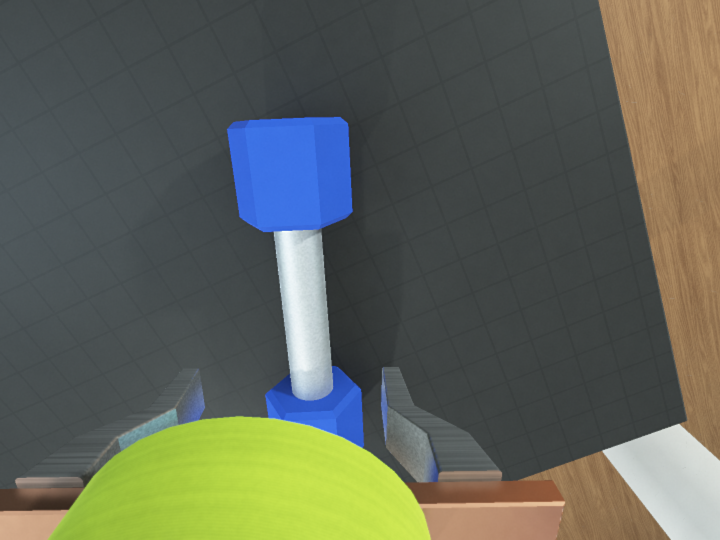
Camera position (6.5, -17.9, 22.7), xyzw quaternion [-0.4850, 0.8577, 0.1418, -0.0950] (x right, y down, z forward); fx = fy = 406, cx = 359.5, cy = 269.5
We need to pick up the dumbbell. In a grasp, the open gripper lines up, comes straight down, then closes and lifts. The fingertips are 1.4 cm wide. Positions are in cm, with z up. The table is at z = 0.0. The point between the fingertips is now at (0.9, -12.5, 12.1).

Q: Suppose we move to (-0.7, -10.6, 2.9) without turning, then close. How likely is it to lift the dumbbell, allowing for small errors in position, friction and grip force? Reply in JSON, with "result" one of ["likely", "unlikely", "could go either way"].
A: {"result": "could go either way"}
